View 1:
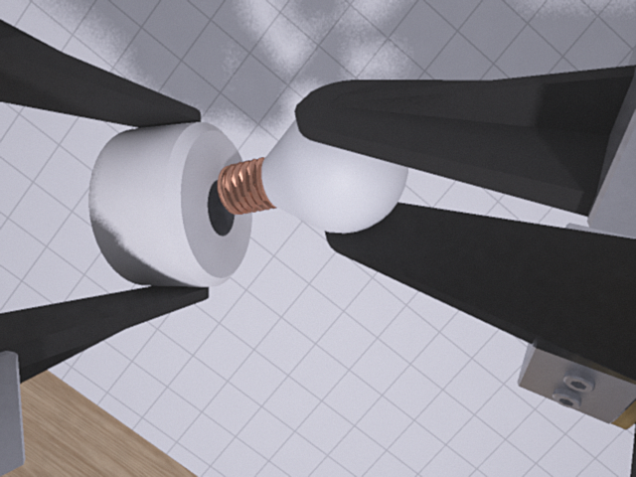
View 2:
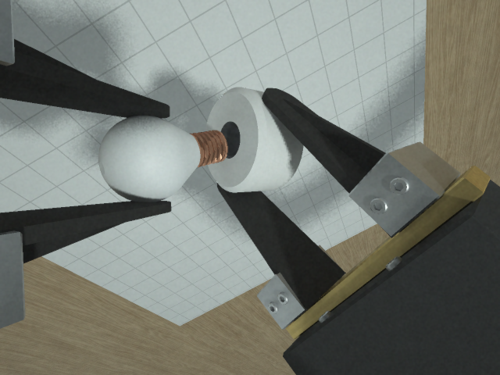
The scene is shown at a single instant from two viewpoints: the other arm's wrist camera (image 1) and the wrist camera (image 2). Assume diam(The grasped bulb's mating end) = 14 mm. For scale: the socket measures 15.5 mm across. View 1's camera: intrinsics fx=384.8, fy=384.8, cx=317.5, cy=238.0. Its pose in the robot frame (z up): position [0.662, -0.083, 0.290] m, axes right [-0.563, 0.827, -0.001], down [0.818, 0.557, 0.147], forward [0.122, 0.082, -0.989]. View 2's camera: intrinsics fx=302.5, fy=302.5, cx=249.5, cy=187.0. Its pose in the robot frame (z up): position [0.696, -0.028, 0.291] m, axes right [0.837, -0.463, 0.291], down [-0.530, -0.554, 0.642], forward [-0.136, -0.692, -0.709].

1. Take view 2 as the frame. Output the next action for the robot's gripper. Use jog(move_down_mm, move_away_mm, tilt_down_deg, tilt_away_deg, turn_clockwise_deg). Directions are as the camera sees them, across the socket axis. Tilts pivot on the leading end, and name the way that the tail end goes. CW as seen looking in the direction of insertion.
jog(-2.8, -4.1, -11, 4, 0)
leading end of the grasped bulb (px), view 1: [232, 190]
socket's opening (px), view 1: [222, 207]
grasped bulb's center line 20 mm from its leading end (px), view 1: [297, 177]
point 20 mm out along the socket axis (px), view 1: [292, 205]
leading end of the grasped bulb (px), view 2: [218, 145]
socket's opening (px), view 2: [229, 140]
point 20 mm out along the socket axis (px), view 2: [185, 136]
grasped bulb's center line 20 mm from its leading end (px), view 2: [176, 153]
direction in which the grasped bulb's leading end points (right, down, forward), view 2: [0.73, -0.24, 0.64]
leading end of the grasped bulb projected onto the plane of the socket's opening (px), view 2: [223, 146]
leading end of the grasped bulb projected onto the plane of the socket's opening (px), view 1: [224, 190]

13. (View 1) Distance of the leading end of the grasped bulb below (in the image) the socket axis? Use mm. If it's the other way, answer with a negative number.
-5

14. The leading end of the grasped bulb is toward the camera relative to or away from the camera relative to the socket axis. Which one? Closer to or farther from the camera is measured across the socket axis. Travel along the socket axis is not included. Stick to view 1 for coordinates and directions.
away

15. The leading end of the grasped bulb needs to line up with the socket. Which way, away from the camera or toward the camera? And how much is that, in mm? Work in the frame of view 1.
2 mm toward
